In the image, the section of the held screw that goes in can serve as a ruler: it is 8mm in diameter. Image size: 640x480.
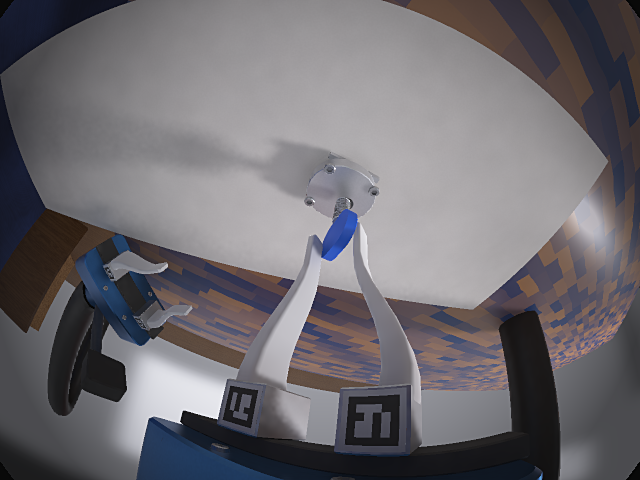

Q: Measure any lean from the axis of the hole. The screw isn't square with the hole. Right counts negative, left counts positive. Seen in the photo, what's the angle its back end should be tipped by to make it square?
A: -3.7°

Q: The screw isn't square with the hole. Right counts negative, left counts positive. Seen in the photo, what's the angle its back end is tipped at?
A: 3.7°

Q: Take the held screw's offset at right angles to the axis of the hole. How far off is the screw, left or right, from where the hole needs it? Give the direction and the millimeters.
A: 1.1 mm left

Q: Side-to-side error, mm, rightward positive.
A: -1.1 mm

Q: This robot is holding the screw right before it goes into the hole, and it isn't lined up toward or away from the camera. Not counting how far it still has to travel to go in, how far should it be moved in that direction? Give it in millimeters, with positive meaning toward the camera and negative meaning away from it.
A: -3.4 mm
